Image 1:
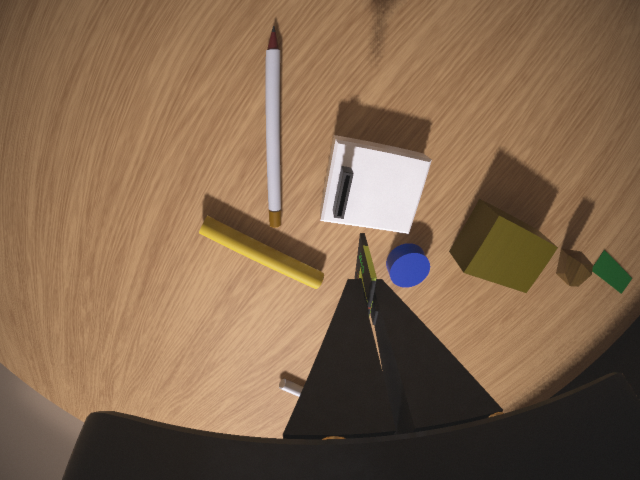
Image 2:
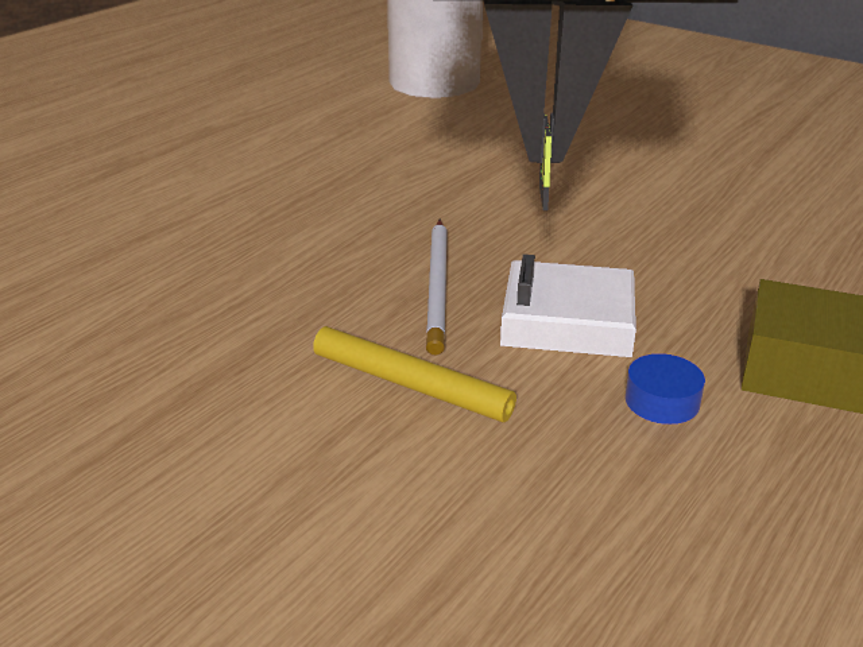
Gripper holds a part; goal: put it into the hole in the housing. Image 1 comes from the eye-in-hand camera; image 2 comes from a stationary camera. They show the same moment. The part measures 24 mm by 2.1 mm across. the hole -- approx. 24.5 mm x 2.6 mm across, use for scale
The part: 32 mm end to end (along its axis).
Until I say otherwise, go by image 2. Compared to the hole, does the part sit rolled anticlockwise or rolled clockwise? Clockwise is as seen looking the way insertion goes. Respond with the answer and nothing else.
anticlockwise

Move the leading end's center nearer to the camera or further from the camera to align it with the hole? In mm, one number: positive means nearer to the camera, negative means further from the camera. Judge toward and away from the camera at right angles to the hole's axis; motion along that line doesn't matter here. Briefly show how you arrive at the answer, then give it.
Image 2: leading end at (543, 198), hole at (526, 268)
Image 1: leading end at (359, 256), hole at (343, 196)
Let g be the gap along the axis, d the offset away from image 2's camera, and s the offset to the right in image 2
s ≈ 5.2 mm
In image 2 it looks 29.9 mm out along the axis: 0.87 g + 0.5 d = 29.9
In image 1 it looks 27.5 mm out along the axis: 0.38 g - 0.85 d + 0.36 s = 27.5
Solving: g = 41.1 mm, d = -11.8 mm
Answer: -11.8

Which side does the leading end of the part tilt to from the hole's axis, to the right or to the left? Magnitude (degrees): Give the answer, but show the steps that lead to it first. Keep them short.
Leading end at (543, 198)
30 mm back along its center line: (546, 130)
If it were straight, that would be at (548, 130)
The difference has a component of 1.9 px to the left
At about 2.5 px/mm, that's 1.9 / 2.5 = 0.8 mm
Its back end leans asin(0.8 / 30) = 2° that way, so its leading end points to the right
Answer: right, 2°

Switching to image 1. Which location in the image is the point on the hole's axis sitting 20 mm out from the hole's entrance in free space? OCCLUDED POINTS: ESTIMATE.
(347, 211)

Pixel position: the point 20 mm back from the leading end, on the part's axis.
(365, 284)

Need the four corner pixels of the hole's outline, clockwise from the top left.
(345, 174), (350, 175), (341, 216), (337, 215)

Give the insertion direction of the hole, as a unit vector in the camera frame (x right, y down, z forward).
[-0.02, -0.50, 0.87]

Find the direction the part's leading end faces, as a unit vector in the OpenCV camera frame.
[0.00, -0.48, 0.88]

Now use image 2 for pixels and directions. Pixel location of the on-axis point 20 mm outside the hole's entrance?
(529, 229)

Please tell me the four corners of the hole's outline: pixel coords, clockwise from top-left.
(526, 255), (531, 255), (527, 282), (521, 282)

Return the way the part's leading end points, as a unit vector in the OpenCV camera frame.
[0.02, 0.84, 0.53]

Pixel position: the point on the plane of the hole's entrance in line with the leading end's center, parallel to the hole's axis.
(537, 282)

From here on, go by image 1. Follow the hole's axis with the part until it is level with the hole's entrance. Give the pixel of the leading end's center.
(349, 216)
